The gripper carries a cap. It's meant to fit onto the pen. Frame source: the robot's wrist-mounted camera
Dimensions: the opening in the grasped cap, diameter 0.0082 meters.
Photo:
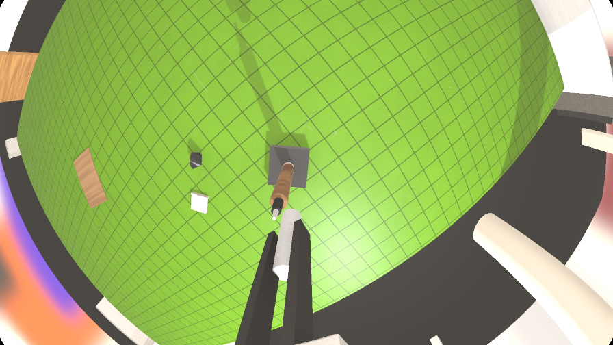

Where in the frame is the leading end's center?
[291, 216]
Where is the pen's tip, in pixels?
[274, 218]
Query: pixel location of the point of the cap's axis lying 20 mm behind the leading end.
[288, 240]
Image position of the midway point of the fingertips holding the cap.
[289, 234]
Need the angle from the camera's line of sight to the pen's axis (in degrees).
29
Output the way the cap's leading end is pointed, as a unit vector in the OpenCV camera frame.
[0.01, -0.41, 0.91]
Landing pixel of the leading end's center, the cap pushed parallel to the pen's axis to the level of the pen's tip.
[291, 214]
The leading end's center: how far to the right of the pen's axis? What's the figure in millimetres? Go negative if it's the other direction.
+9.5
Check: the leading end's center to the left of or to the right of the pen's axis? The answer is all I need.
Right
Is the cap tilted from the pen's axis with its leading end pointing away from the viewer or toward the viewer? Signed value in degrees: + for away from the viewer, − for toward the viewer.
-9
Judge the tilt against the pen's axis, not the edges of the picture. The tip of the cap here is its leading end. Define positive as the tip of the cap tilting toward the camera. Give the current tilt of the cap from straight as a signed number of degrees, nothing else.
9
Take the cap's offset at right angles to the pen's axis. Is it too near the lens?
Yes
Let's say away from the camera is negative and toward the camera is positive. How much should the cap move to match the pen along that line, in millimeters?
-4.6 mm
